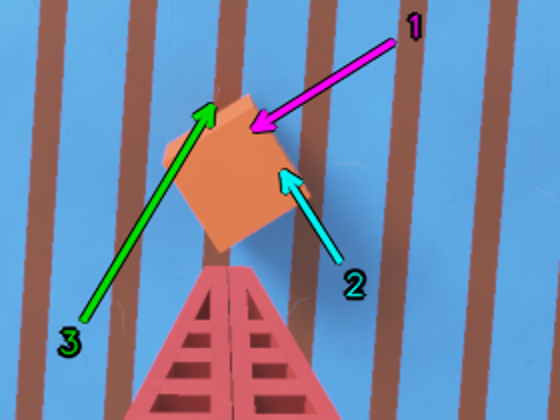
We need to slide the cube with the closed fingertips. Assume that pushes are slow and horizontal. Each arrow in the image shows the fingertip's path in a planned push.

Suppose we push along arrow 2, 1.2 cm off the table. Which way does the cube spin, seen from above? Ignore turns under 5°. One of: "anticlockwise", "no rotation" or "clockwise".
anticlockwise

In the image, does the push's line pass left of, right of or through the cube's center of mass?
Right of it

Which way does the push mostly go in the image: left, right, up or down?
up

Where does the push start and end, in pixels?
From (339, 260) to (283, 173)
